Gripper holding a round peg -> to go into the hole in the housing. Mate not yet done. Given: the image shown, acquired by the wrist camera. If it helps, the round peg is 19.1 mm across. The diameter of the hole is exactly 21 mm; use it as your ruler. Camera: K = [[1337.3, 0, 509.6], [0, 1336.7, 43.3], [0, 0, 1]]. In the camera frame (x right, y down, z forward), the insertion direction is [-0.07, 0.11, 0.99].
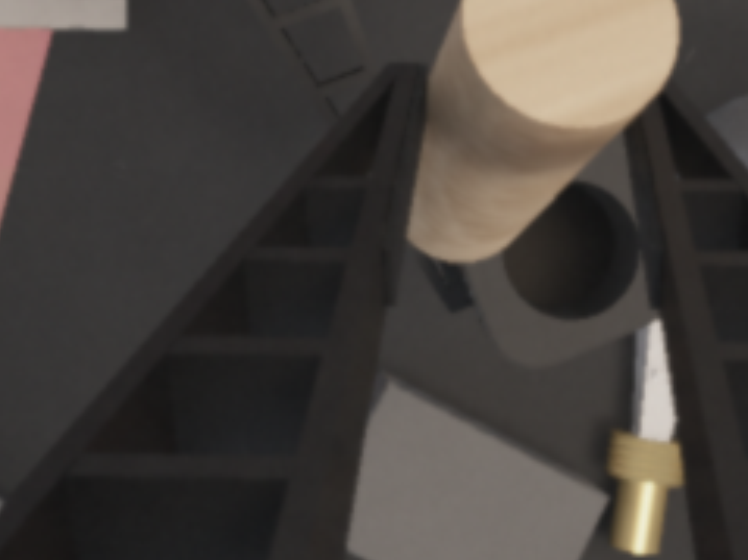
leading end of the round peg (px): (459, 190)
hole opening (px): (571, 249)
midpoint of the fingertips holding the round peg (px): (524, 88)
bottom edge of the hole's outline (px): (571, 320)
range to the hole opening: 20.5 cm
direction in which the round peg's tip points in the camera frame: [-0.18, 0.32, 0.93]
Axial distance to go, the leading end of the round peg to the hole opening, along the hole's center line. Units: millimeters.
Can't tell exactly from nearly end-on: about 6 to 27 mm. A look from the side would help.
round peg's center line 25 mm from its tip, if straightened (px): (467, 190)
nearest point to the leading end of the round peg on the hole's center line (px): (591, 257)
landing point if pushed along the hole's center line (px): (454, 190)
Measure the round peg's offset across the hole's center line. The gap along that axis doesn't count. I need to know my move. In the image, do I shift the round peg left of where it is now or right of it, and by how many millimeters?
Right of it, 18 mm
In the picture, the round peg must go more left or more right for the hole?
More right
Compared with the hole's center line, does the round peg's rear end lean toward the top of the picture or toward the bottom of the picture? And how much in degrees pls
13 degrees up
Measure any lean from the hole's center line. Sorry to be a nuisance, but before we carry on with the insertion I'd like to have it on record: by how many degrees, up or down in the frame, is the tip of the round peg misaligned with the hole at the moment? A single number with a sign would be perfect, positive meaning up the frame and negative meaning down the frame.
-13°
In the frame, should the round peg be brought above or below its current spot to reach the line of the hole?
Below
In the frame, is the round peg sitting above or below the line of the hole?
Above
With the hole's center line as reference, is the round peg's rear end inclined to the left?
no
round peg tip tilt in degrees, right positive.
-6
